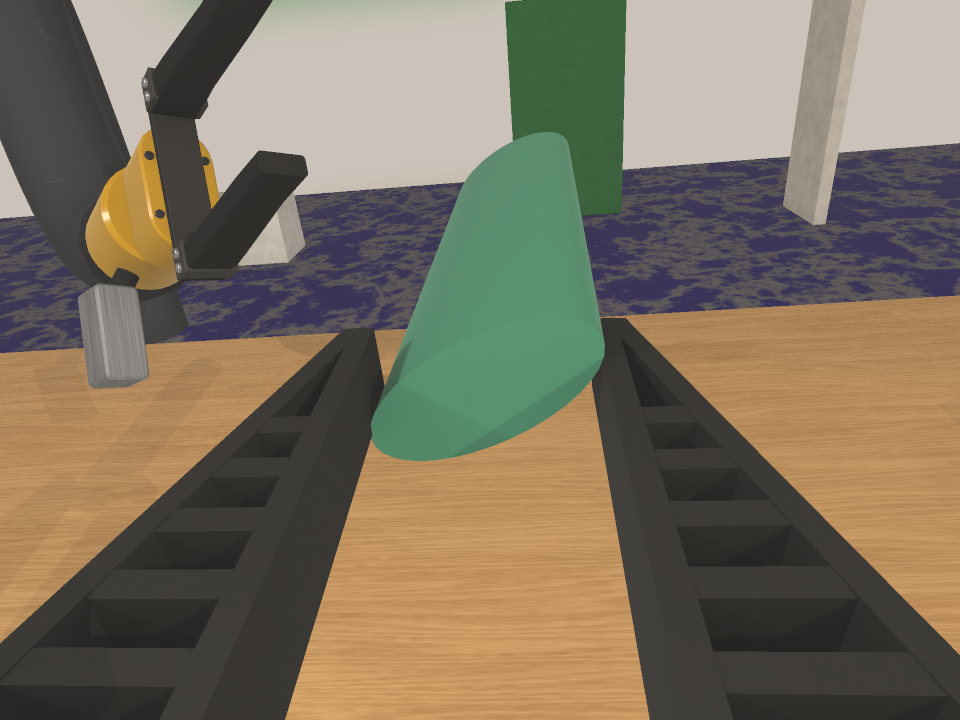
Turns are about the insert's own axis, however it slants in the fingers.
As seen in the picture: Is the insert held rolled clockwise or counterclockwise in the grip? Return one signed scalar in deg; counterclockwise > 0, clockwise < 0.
29
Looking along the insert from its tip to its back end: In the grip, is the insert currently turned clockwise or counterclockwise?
Clockwise
